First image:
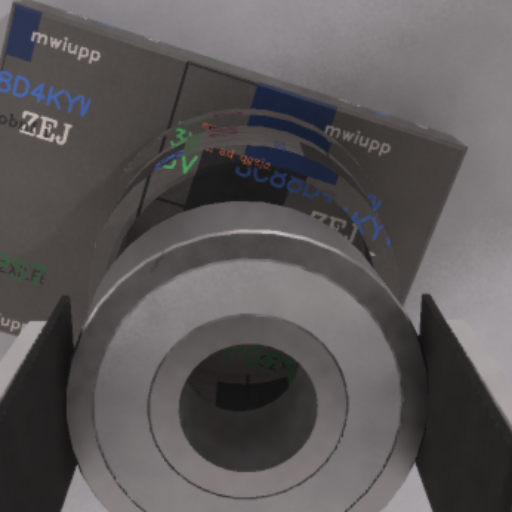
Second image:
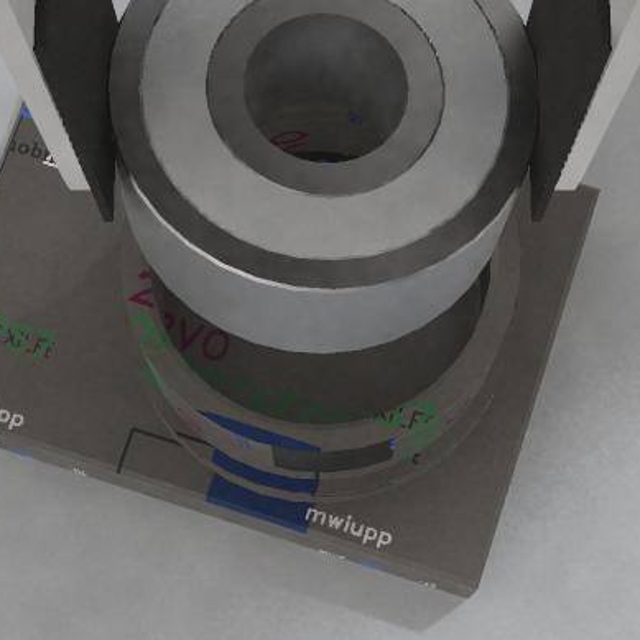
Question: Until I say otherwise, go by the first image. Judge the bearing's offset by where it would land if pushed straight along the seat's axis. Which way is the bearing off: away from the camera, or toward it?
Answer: toward
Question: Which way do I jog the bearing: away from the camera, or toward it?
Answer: away
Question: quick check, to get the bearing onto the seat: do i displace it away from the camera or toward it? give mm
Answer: away from the camera, 1.0 mm
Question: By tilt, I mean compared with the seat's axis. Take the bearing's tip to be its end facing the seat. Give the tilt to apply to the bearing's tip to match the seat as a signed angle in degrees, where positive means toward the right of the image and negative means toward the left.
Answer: +3°
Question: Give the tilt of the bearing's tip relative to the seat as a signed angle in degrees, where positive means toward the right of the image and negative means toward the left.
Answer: -3°
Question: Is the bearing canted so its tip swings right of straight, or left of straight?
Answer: Left
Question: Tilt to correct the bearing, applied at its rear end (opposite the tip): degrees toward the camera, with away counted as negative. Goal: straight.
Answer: -3°
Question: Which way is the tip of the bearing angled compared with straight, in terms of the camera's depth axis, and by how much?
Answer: Away from the camera, 3°
